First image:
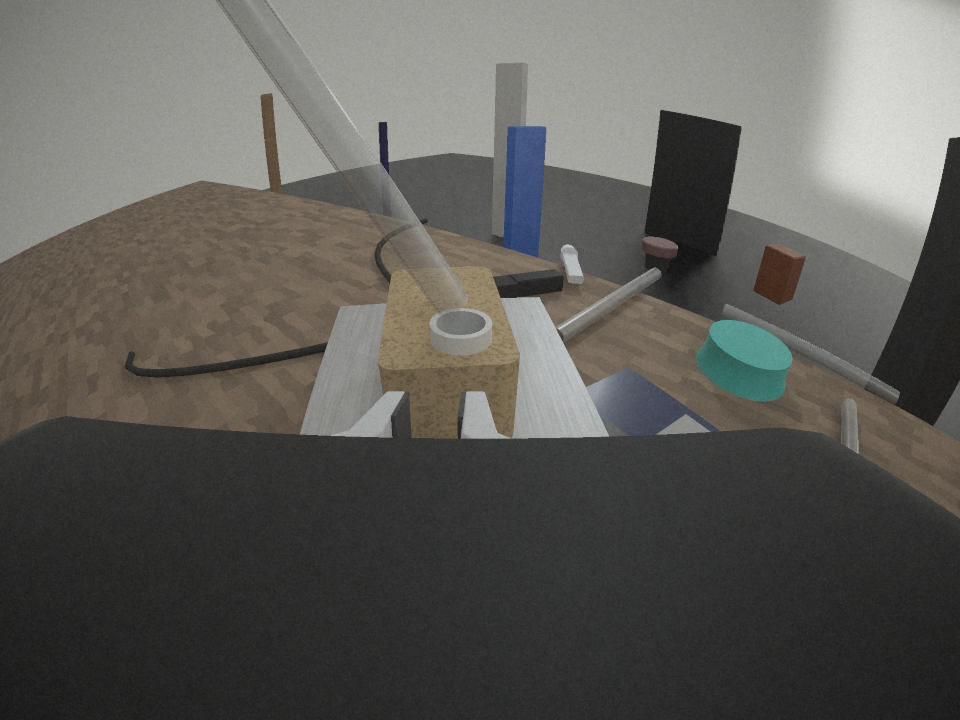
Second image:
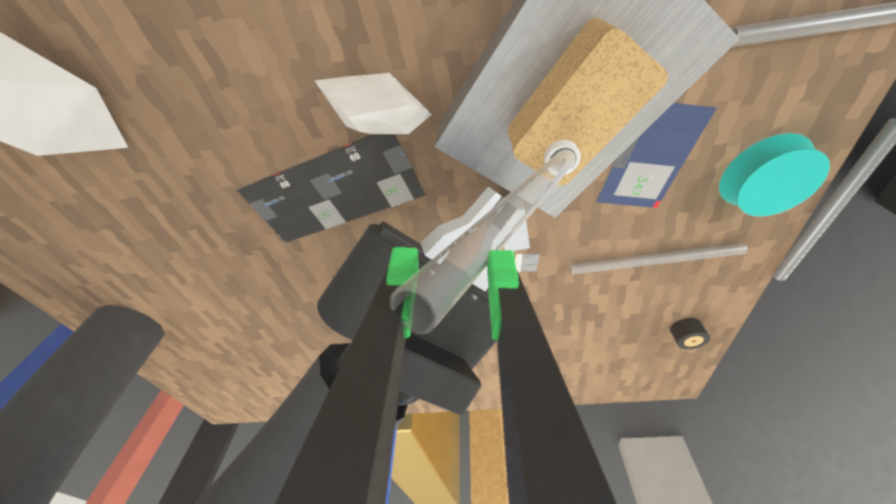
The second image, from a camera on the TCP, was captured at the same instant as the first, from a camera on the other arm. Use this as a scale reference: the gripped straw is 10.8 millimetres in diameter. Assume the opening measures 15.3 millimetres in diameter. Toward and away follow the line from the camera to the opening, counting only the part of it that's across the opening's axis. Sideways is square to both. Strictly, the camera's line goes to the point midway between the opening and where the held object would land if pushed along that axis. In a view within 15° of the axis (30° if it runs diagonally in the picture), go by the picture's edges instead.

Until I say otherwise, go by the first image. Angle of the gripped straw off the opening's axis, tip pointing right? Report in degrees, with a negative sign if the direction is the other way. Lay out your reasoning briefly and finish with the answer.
Tip at (453, 304)
50 mm back along its center line: (359, 167)
If it were straight, that would be at (451, 138)
The difference has a component of 92.2 px left
At about 3.79 px/mm, that's 92.2 / 3.79 = 24.3 mm
Its tail end leans asin(24.3 / 50) = 29° that way, so its tip points right
Final answer: 29
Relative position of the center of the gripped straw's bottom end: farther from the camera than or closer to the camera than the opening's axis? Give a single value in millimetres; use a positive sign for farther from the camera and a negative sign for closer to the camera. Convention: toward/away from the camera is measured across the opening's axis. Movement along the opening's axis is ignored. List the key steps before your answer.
The first image: tip at (453, 304), opening at (460, 322)
The second image: tip at (564, 159), opening at (562, 160)
Let g be the gap along the axis, d the offset away from the first image's camera, and s the offset to the right in the first image
s ≈ -2.3 mm
In the first image it looks 5.4 mm out along the axis: 0.88 g + 0.48 d = 5.4
In the second image it looks 1.2 mm across the axis (right is positive): 0.93 d + 0.37 s = 1.2
Solving: g = 4.9 mm, d = 2.2 mm
Final answer: 2.2
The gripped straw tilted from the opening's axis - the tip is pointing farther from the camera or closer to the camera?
Farther
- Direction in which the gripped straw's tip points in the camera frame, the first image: [0.47, 0.66, 0.58]
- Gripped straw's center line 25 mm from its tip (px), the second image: (555, 169)
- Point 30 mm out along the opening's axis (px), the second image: (576, 188)
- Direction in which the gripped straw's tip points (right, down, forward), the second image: [0.46, -0.40, 0.79]
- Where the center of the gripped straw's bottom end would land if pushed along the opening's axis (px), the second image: (562, 155)
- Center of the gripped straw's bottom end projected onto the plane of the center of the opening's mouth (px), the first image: (453, 319)
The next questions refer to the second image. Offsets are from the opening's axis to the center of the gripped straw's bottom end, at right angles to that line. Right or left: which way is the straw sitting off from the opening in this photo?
right
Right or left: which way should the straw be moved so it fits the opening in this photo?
left
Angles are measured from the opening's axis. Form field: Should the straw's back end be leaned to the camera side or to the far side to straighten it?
The back end should be leaned 26° to the far side.
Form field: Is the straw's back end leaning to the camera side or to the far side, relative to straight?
The back end leans 26° to the camera side.
